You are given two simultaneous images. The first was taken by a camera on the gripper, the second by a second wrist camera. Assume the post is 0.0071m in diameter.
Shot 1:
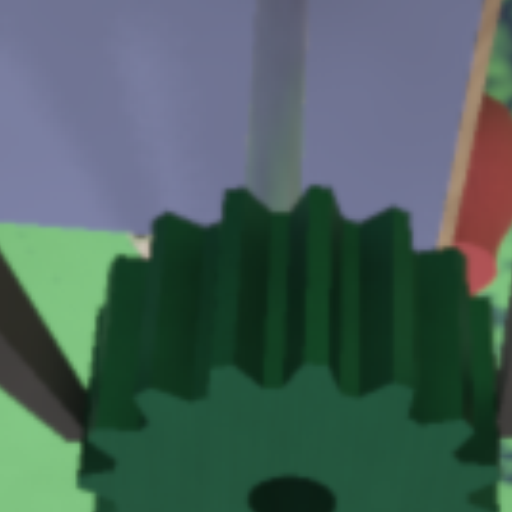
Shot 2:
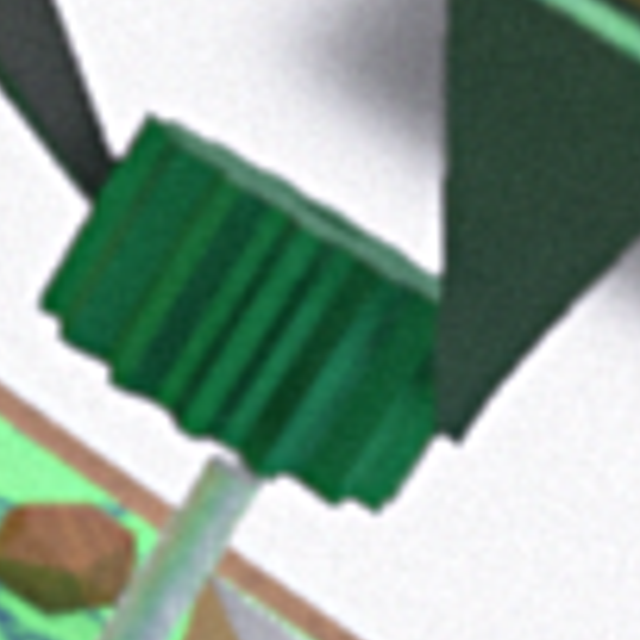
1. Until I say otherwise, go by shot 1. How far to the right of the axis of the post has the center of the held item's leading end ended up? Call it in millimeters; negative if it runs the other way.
3.6
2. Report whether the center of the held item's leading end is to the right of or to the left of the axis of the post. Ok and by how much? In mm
3.6 mm right
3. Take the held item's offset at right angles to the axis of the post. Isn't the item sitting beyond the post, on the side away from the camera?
No
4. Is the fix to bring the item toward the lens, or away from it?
Away from the lens, 7.5 mm.
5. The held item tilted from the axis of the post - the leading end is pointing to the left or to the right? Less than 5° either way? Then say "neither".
neither
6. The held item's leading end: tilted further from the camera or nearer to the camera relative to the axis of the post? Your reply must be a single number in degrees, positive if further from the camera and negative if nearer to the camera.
0.4
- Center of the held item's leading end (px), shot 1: (298, 335)
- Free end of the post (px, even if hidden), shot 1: (266, 328)
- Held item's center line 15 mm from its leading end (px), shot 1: (294, 446)
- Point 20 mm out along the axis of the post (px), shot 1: (259, 470)
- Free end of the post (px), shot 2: (236, 471)
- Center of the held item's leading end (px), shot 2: (216, 397)
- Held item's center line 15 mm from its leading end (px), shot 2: (292, 276)
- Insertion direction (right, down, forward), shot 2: [-0.54, 0.81, 0.22]
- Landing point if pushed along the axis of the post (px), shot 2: (181, 454)
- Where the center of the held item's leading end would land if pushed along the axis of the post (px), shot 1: (299, 285)
